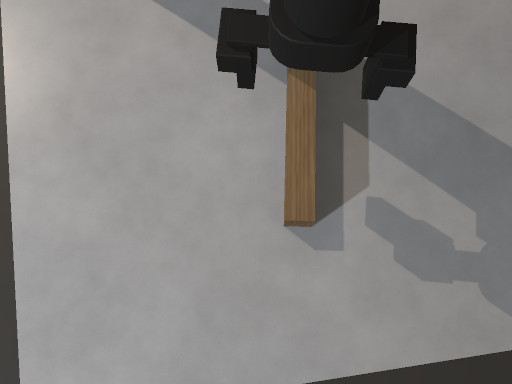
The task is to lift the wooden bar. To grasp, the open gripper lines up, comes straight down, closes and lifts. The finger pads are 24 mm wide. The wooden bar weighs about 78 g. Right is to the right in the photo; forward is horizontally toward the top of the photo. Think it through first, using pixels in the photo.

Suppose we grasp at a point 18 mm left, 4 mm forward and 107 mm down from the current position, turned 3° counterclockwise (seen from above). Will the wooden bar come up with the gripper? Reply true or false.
Open fingertips: (236, 124) and (320, 127)
Their height above the table: 8 mm
Way in: clear.
The fingers overlap it by 22 mm from their tips.
Width at the pads: 24 mm
Once gripped, the pads press on it head-on.
Weight: about 78 g
Center of mass: (300, 126), 2 mm horizontally from the middle of where it's gripped
The pads can hold that.
Answer: true
